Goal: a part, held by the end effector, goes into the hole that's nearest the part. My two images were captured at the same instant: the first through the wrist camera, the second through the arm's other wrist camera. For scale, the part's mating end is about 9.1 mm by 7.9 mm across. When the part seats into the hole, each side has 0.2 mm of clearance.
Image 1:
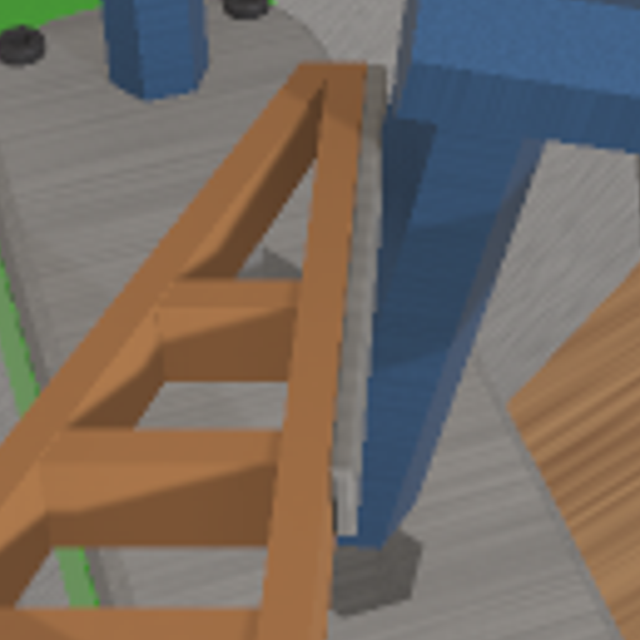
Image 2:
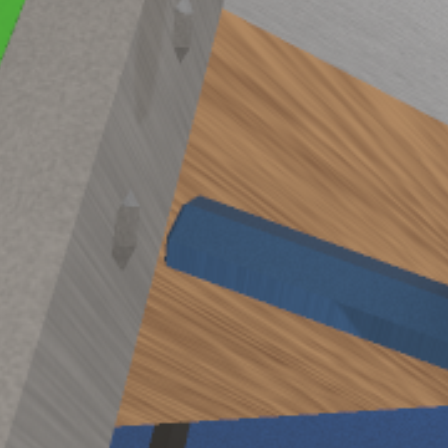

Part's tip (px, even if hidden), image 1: (349, 497)
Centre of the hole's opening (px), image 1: (358, 562)
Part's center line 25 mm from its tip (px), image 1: (414, 291)
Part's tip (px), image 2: (179, 228)
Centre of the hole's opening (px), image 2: (126, 230)
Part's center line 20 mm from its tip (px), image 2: (335, 285)
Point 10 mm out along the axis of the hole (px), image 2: (209, 236)
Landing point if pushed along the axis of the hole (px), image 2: (127, 224)
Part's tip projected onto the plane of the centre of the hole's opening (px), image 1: (351, 557)
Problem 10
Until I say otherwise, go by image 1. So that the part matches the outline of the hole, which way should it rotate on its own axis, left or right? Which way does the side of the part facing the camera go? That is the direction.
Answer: Right
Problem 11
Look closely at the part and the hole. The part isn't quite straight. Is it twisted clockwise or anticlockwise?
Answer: clockwise
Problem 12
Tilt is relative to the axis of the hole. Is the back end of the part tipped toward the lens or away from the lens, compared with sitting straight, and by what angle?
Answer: Toward the lens, 12°
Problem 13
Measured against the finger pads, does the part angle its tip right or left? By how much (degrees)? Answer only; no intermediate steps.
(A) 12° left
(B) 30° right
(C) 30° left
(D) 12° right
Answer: A
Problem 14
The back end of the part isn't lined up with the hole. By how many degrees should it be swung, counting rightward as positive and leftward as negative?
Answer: -10°
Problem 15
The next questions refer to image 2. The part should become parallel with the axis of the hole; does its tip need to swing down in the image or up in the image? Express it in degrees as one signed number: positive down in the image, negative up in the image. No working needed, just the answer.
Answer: 15
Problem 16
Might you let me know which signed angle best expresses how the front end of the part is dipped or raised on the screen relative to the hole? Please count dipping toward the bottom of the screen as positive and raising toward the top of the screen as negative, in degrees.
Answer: -15°
